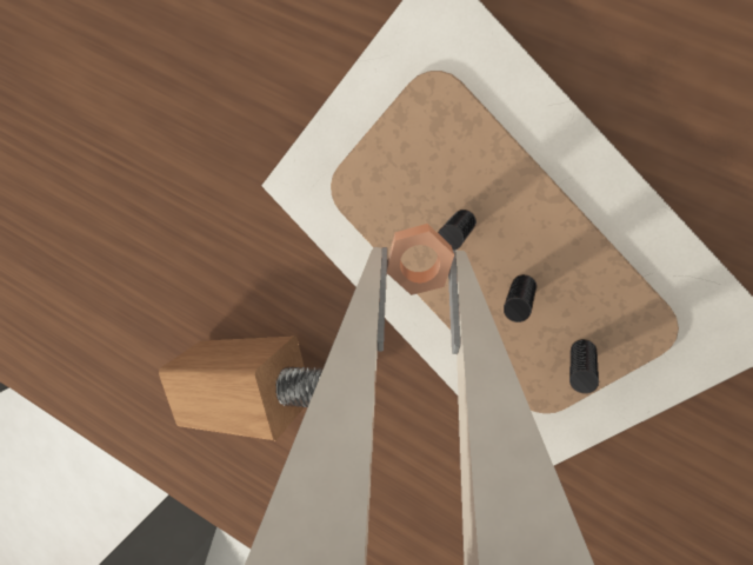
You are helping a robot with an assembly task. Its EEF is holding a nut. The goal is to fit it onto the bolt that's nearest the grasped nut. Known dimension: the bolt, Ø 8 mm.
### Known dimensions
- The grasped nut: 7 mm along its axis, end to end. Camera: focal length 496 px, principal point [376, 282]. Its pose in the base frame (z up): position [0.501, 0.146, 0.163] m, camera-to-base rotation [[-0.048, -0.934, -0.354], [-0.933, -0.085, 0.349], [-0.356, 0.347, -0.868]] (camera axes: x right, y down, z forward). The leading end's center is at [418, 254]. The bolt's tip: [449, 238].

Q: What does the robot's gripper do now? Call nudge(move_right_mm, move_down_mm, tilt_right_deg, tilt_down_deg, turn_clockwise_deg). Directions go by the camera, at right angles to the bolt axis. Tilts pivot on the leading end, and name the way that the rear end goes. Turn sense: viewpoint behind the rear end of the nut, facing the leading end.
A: nudge(0.1, 5.0, -19, 1, 0)

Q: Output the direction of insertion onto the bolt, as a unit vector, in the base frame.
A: [0.00, 0.00, -1.00]

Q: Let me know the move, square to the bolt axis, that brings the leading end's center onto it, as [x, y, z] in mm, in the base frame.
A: [-5.0, 0.1, 0.0]

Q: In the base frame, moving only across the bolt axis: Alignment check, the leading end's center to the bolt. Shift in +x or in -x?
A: -x

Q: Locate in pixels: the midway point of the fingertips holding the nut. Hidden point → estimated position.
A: [418, 253]

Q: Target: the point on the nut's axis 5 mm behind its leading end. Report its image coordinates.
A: [419, 261]

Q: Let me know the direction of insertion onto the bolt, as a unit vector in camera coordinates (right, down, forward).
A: [0.36, -0.35, 0.87]

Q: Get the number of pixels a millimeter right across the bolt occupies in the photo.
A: 3.5

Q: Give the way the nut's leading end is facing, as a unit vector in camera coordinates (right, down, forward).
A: [0.04, -0.36, 0.93]

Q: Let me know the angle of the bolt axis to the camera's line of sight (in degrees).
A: 20 degrees

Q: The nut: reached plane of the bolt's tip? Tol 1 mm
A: no

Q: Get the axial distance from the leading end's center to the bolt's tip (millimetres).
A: 31.2 mm

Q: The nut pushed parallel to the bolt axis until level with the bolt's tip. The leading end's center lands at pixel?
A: [450, 221]
